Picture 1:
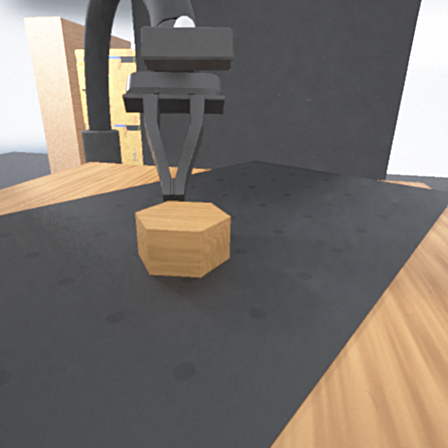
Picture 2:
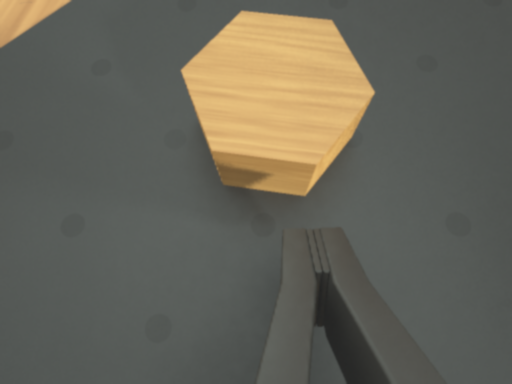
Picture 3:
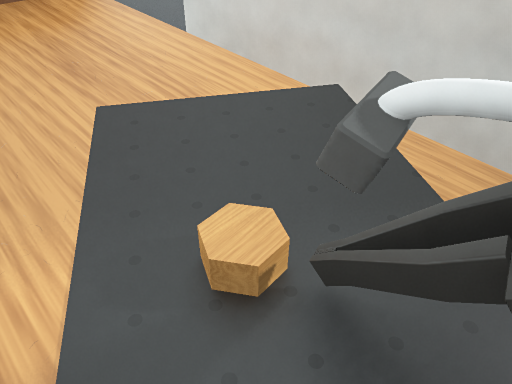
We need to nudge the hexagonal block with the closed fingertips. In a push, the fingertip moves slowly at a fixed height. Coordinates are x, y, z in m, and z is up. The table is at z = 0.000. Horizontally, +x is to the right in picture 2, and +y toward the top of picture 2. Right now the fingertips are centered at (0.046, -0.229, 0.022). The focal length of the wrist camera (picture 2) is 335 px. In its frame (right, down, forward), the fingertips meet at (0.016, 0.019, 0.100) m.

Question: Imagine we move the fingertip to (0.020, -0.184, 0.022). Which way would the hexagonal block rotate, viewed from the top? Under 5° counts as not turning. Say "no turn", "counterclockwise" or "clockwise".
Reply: clockwise

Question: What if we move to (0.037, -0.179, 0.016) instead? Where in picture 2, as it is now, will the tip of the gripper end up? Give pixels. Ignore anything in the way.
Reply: (275, 119)

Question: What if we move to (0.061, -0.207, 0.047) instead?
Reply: (377, 152)
